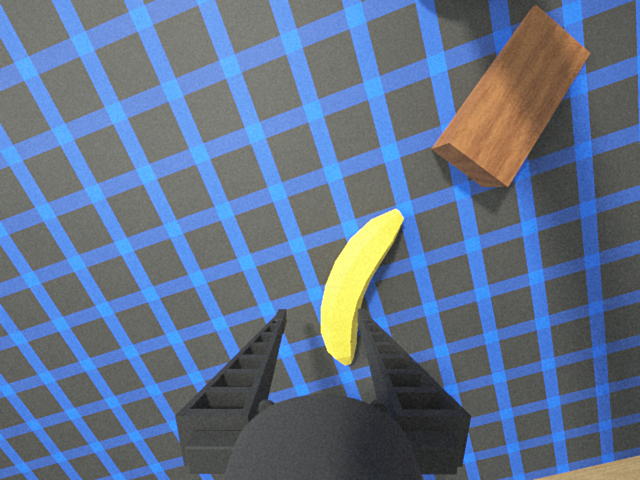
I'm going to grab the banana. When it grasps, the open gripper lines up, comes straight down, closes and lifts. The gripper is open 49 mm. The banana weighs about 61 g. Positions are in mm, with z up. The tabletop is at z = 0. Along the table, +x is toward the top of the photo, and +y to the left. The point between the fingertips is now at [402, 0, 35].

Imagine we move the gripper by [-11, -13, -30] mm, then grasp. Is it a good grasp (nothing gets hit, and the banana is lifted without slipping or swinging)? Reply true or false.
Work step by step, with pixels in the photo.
Open fingertips: [308, 308] and [367, 308]
Their height above the table: 5 mm
Way in: clear.
The fingers overlap it by 21 mm from their tips.
Width at the pads: 30 mm
Once gripped, the pads press on it about 5° from head-on.
Weight: about 61 g
Center of mass: [351, 291], 19 mm horizontally from the middle of where it's gripped
The pads can hold that.
Answer: true

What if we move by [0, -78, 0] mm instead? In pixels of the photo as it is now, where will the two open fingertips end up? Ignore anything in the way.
[398, 315] and [470, 315]

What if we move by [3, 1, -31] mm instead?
[290, 291] and [350, 291]

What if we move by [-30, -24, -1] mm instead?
[321, 351] and [388, 351]

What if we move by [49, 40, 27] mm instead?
[200, 259] and [292, 259]
